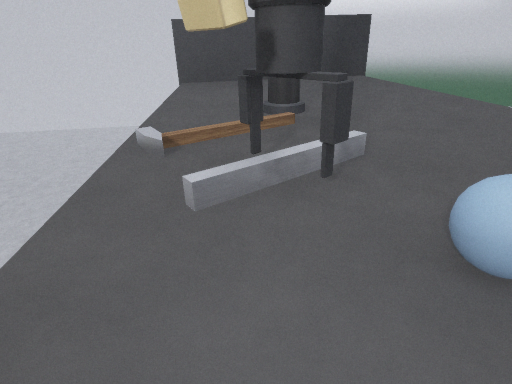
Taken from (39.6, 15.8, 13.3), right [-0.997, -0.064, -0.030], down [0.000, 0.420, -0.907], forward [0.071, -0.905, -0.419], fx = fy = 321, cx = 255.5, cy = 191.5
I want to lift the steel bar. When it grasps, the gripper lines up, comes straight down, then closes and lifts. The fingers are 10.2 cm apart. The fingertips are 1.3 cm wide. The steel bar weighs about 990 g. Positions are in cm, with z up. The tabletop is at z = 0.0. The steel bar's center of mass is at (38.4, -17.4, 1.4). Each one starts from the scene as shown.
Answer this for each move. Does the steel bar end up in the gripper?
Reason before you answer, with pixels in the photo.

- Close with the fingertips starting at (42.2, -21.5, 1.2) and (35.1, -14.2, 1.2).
Open fingertips: (257, 153) and (324, 176)
Their height above the table: 1.2 cm
Way in: clear.
The fingers overlap it by 1.6 cm from their tips.
Width at the pads: 1.9 cm
Once gripped, the pads press on it head-on.
Weight: about 990 g
Center of mass: (289, 163), 0.2 cm horizontally from the middle of where it's gripped
The pads can hold that.
Answer: Yes

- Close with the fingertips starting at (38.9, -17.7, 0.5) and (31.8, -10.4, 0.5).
Open fingertips: (284, 170) and (366, 199)
Their height above the table: 0.5 cm
Way in: a finger hits the steel bar at (286, 148).
Answer: No

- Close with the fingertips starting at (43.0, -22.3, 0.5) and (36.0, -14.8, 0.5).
Open fingertips: (251, 157) and (314, 180)
Their height above the table: 0.5 cm
Way in: clear.
The fingers overlap it by 2.3 cm from their tips.
Width at the pads: 1.8 cm
Once gripped, the pads press on it head-on.
Weight: about 990 g
Center of mass: (289, 163), 0.1 cm horizontally from the middle of where it's gripped
The pads can hold that.
Answer: Yes
